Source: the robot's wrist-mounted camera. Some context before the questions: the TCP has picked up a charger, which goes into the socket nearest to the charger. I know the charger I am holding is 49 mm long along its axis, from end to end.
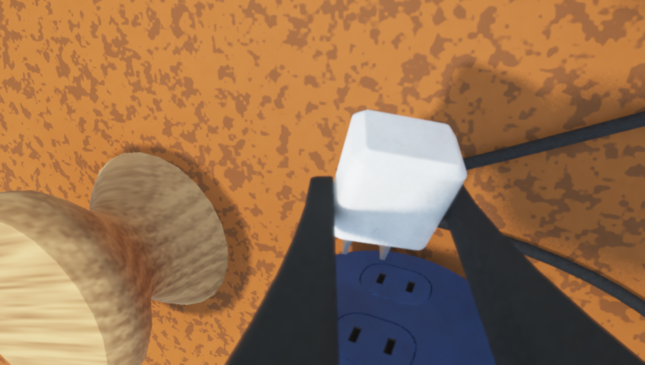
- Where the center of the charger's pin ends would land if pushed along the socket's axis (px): [353, 325]
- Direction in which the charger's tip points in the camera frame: [-0.18, 0.70, 0.69]
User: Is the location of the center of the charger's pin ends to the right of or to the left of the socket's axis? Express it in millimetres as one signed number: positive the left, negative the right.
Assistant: 7.1
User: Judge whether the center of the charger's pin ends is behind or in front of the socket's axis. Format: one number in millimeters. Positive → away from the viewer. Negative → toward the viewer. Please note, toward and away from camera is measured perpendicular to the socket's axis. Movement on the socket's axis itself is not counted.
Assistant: 5.7
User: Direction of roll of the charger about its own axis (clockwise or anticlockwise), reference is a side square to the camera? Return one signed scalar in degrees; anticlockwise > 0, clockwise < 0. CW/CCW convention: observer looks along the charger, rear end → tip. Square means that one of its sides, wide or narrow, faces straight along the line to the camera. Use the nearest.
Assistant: 19
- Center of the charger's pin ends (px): [363, 249]
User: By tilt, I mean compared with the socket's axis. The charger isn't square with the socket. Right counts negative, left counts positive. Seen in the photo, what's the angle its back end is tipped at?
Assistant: -11°
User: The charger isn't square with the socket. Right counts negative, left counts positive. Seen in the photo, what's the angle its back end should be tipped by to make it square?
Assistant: 11°
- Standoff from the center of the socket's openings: 32.4 mm
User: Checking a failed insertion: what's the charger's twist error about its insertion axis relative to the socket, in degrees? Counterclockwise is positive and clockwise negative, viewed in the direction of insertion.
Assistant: 22°
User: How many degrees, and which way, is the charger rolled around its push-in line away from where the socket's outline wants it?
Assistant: 22° counterclockwise.
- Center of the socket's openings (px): [372, 340]
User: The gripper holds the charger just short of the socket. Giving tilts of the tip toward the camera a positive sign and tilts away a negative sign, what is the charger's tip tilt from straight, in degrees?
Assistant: -20°
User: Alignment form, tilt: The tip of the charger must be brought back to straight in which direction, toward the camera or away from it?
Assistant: The tip must be brought back 20° toward the camera.
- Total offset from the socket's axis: 9.1 mm
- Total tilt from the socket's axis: 22°
